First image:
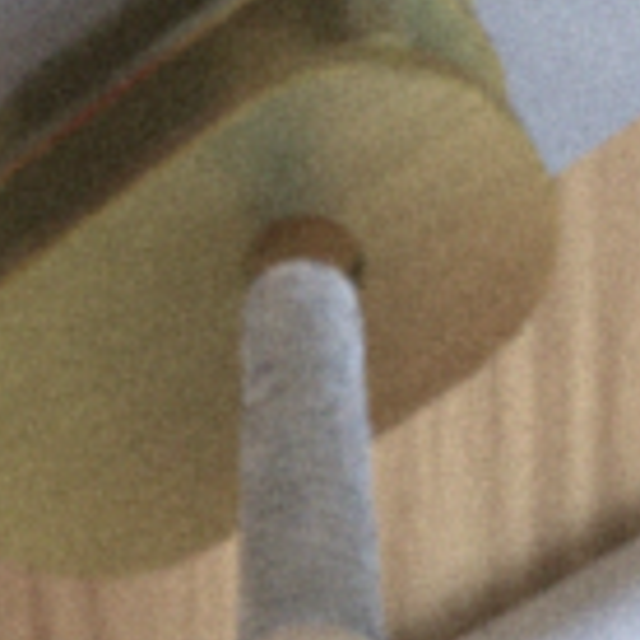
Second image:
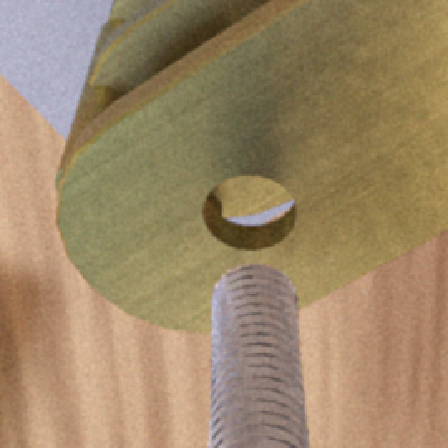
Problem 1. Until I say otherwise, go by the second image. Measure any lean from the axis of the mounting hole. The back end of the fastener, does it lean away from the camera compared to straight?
No
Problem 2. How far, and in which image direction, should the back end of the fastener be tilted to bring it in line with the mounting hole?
2.4° to the left
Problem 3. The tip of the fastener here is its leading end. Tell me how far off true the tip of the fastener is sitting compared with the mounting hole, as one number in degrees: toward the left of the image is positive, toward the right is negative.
2.4°
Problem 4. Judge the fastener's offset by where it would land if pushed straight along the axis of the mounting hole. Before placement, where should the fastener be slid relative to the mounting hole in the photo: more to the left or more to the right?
It should be slid more to the left.
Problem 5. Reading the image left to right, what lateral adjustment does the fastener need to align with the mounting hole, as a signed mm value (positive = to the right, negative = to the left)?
-0.8 mm
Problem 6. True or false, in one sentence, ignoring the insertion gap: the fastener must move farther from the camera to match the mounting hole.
False, it must not move farther from the camera.
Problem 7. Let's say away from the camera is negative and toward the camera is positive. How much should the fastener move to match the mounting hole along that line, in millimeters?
+2.7 mm
